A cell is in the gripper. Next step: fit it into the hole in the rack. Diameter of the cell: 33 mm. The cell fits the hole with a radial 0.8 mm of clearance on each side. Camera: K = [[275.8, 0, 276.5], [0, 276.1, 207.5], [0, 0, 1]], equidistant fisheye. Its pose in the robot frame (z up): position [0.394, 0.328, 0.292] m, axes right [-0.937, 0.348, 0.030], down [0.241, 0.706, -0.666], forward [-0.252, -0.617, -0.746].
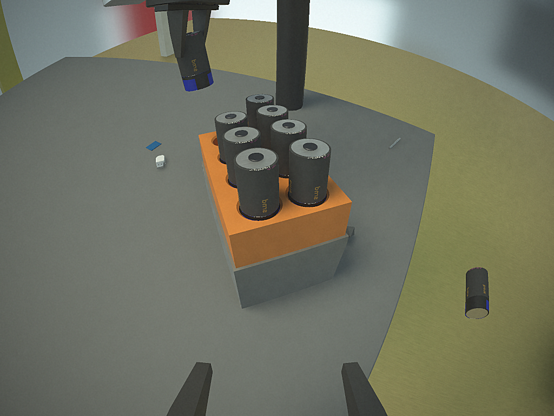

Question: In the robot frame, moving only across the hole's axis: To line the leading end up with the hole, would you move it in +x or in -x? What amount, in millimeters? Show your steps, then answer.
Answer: Move right ≈ 23.5 mm, along [-0.99, 0.11, 0.01]
Move away from the camera ≈ -6.1 mm, along [-0.11, -0.99, -0.13]
x: 23.5 × -0.99 + -6.1 × -0.11 = -22.6 mm
Answer: 22.6 mm -x
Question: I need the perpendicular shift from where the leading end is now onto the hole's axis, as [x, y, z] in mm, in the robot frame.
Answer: [-22.7, 8.6, 1.1]
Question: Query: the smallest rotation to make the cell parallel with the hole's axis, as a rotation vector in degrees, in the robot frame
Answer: [0, -7, -1]
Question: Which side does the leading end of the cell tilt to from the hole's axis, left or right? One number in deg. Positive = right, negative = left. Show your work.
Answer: Leading end at [199, 86]
50 mm back along its center line: [188, 44]
If it were straight, that would be at [194, 42]
The difference has a component of 5.4 px left
At about 0.95 px/mm, that's 5.4 / 0.95 = 5.7 mm
Its rear end leans asin(5.7 / 50) = 7° that way, so its leading end points right
Answer: 7
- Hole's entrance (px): [226, 138]
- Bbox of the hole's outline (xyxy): [212, 132, 241, 145]
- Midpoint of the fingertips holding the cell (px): [190, 54]
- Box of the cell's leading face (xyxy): [185, 80, 213, 91]
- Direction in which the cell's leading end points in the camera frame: [0.13, 0.72, 0.68]
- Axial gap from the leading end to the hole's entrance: 68.8 mm
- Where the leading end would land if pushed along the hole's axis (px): [207, 139]
